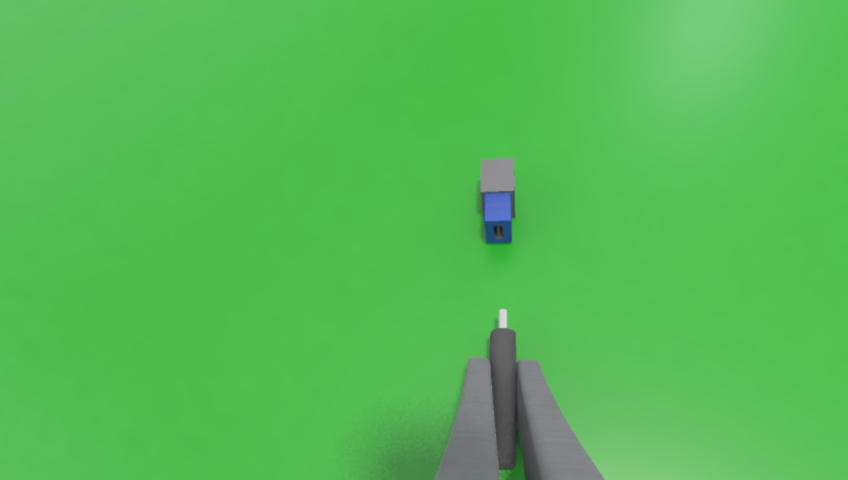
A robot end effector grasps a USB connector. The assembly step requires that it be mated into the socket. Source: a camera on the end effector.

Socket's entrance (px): (498, 232)
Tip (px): (502, 314)
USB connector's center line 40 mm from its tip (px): (503, 450)
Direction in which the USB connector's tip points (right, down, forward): [0.07, -0.86, 0.50]
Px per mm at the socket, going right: 3.0
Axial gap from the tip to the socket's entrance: 29.7 mm
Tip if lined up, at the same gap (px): (498, 314)
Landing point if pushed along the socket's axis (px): (501, 231)
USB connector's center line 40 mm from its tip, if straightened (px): (503, 450)

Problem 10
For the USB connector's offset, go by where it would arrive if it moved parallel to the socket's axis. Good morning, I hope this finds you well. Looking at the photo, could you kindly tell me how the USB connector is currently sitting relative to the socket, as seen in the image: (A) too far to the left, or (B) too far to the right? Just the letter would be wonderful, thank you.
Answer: B

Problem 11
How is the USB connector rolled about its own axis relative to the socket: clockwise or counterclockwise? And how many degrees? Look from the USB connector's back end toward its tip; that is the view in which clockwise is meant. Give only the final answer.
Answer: Clockwise, 6°

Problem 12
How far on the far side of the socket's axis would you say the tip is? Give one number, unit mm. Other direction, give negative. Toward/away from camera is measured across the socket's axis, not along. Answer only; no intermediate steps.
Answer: -0.5
